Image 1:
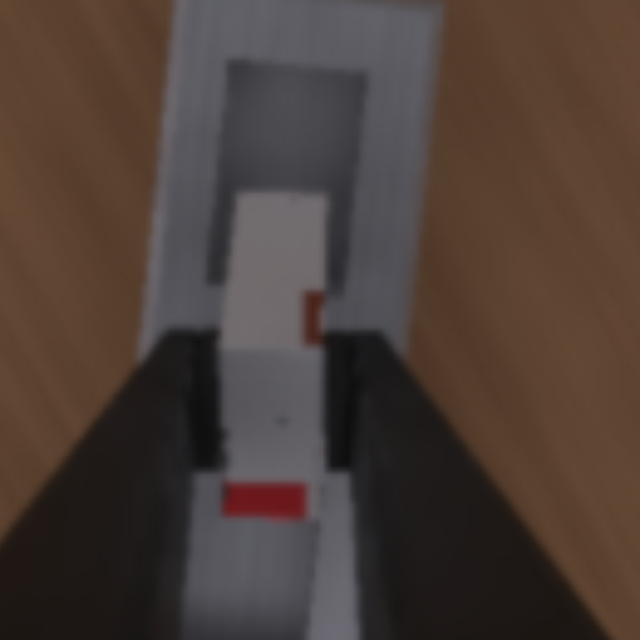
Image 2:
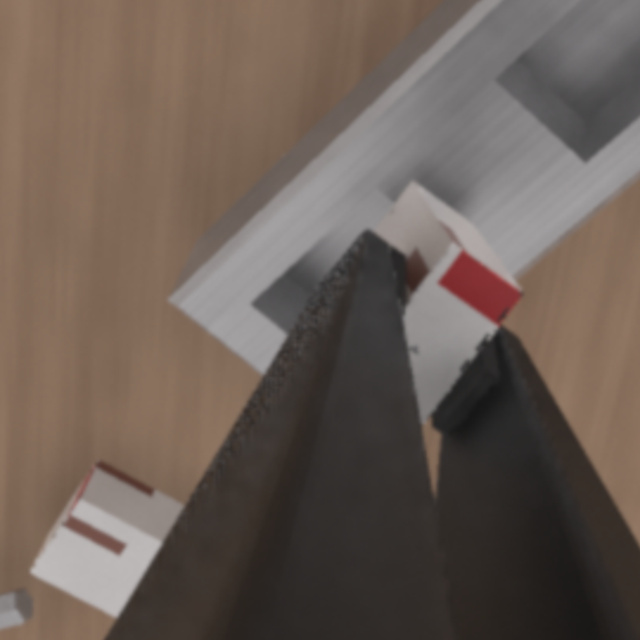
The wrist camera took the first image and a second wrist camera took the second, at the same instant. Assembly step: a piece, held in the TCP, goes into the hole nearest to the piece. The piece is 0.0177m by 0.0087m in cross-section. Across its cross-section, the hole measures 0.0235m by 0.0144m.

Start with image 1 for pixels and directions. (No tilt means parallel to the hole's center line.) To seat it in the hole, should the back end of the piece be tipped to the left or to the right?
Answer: right
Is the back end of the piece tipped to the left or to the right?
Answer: left
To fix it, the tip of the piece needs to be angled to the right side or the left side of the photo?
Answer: It needs to be angled to the left side.
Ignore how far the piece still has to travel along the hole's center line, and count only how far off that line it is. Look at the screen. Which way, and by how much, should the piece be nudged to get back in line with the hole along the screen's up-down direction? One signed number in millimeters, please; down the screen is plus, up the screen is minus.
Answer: -8.7 mm
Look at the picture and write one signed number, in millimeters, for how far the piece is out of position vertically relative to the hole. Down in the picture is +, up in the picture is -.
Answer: +8.7 mm
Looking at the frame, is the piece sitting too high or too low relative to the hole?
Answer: Too low
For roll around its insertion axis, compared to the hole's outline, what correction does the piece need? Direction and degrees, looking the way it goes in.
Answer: Clockwise 5.2°
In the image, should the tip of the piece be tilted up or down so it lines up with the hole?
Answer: down
